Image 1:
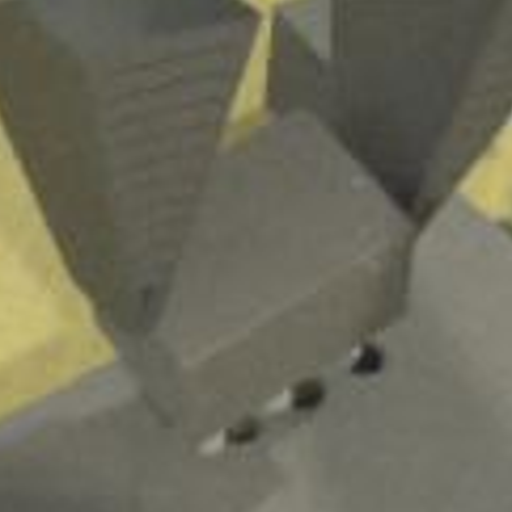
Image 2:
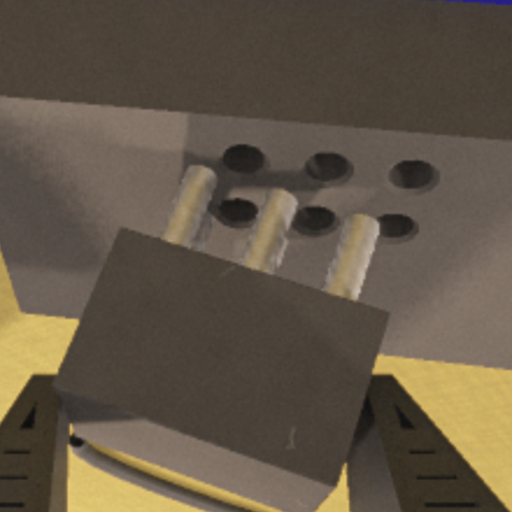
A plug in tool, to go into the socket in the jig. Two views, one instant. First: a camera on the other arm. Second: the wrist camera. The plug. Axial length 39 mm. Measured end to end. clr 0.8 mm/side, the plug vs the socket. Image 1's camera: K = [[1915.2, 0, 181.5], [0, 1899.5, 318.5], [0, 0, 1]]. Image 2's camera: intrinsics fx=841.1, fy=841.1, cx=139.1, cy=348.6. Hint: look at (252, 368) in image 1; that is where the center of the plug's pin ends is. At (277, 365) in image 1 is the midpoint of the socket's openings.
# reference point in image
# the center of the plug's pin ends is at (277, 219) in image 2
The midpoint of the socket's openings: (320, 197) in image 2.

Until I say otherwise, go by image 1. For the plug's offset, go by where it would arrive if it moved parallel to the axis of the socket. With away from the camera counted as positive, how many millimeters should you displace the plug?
4.9 mm
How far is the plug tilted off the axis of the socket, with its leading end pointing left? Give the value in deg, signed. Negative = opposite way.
-4
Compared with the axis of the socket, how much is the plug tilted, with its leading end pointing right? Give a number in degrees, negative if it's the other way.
4
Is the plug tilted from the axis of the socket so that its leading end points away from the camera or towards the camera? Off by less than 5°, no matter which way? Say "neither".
away
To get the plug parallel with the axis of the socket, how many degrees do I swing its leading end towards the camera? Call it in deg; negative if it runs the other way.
14
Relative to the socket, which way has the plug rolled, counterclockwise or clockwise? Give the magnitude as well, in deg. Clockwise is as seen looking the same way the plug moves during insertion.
clockwise, 2°
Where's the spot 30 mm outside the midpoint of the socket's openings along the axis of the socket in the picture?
(293, 225)
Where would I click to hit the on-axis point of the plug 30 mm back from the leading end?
(248, 265)
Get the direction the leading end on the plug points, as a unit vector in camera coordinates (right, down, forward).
[0.05, 0.50, 0.87]
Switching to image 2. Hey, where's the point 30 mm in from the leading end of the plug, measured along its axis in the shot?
(210, 399)
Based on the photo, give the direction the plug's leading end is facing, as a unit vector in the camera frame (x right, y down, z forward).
[0.36, -0.88, 0.31]
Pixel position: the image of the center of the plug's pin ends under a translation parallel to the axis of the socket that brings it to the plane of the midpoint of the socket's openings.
(279, 197)
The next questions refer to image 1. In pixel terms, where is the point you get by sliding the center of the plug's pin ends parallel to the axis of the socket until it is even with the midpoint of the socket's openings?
(250, 386)
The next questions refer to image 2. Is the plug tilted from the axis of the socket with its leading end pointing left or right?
right
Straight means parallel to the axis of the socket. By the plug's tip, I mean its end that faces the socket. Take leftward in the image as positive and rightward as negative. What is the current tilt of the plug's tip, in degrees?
-13°
